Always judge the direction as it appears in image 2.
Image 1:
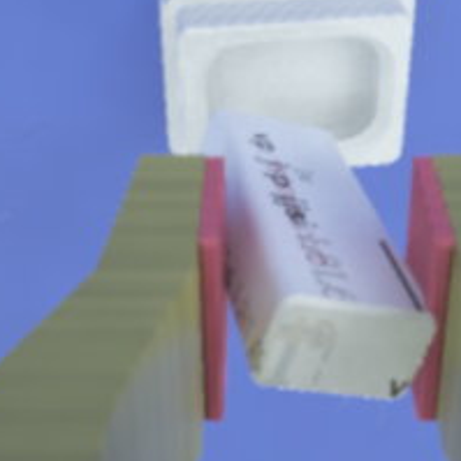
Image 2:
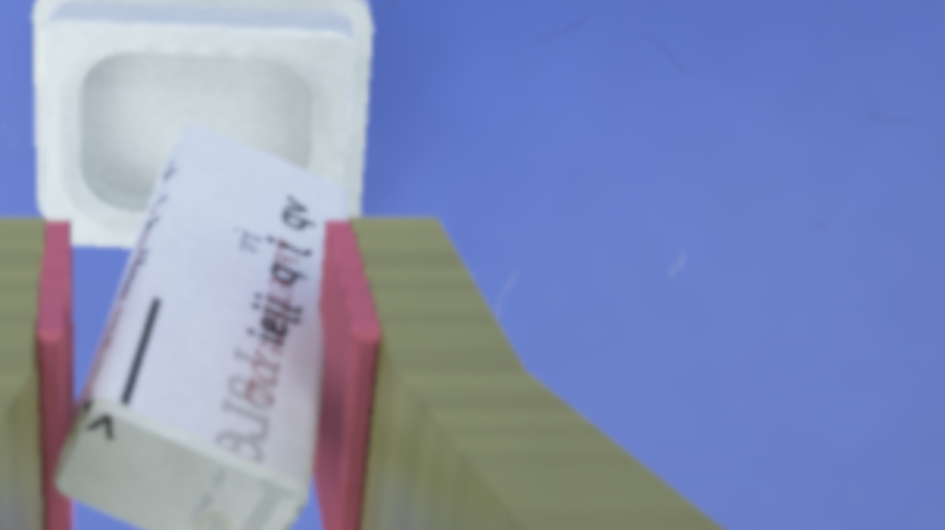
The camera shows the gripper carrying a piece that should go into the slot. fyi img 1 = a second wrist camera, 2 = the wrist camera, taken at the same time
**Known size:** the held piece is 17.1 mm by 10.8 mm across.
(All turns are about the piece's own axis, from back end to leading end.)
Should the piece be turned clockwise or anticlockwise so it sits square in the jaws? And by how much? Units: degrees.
19.4° anticlockwise
